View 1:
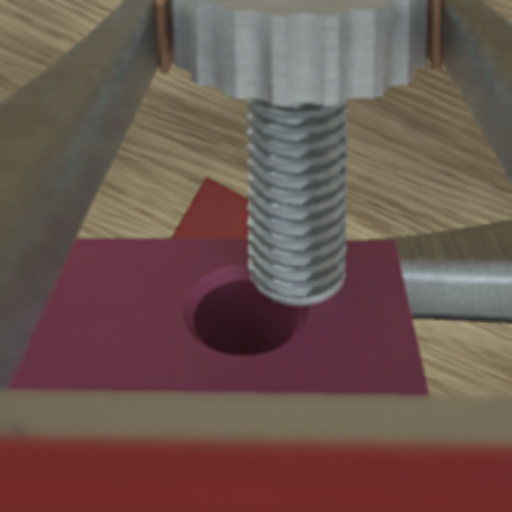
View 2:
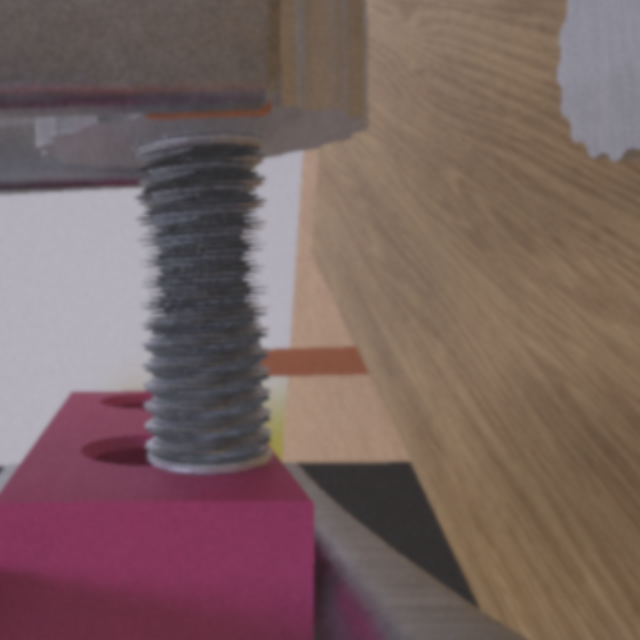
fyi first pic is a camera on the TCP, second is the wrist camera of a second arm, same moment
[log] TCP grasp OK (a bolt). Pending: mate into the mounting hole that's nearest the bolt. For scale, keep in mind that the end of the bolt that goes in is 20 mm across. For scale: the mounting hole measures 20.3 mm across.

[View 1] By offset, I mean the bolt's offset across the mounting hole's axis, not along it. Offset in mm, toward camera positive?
-9 mm
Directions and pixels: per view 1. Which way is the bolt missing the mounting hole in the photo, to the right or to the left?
It's missing it to the right.
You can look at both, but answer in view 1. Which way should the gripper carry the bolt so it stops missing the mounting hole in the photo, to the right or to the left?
It should carry it to the left.
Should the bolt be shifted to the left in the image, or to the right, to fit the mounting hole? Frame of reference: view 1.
It should be shifted to the left.
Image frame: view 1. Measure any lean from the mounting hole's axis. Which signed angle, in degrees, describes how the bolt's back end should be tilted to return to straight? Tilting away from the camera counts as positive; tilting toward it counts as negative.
+2°
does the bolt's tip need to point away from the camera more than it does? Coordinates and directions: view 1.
no
